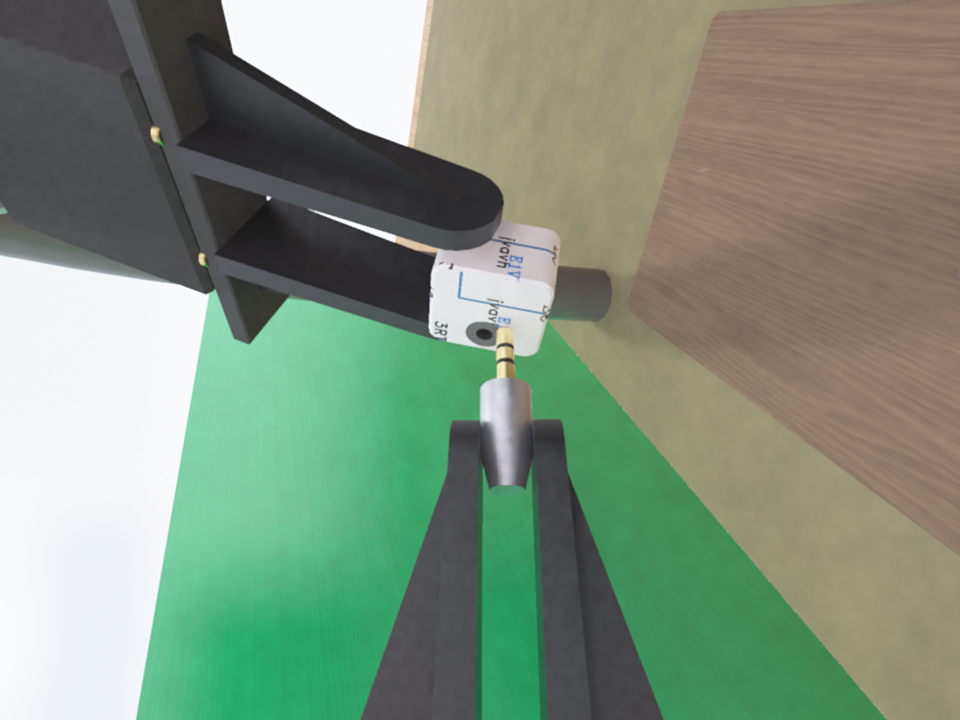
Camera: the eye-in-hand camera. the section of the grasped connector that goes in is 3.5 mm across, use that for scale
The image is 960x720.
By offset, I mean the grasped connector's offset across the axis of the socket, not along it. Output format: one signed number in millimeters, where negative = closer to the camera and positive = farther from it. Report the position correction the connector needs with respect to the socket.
3.7
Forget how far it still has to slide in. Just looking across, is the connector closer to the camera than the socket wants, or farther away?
closer
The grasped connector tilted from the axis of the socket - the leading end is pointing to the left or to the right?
Left
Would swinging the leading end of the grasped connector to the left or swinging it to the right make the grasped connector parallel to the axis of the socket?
Right
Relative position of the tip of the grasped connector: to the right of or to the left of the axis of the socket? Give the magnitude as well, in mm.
4.1 mm right
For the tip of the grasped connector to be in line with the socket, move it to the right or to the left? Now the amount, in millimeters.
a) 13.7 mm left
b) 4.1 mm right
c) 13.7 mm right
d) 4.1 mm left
d
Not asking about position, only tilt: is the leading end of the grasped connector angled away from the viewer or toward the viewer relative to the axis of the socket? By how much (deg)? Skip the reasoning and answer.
6° toward
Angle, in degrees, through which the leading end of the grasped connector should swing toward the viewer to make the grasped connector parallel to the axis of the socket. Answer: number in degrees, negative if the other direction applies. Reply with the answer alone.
-6
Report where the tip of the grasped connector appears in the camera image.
(504, 330)
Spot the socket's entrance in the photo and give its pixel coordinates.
(484, 334)
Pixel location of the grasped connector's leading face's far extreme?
(504, 333)
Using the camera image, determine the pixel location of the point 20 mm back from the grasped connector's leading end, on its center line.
(506, 417)
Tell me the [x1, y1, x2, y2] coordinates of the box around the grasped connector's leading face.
[499, 326, 510, 333]
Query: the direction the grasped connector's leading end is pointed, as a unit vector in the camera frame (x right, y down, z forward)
[0.01, -0.86, 0.52]
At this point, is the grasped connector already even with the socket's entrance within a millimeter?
Yes
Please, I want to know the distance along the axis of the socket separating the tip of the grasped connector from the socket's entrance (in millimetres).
0.9
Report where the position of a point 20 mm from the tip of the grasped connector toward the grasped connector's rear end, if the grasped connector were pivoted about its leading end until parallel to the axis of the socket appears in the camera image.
(490, 410)
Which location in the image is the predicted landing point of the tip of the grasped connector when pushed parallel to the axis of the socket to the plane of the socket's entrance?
(505, 326)
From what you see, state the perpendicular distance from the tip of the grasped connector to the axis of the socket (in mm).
5.5
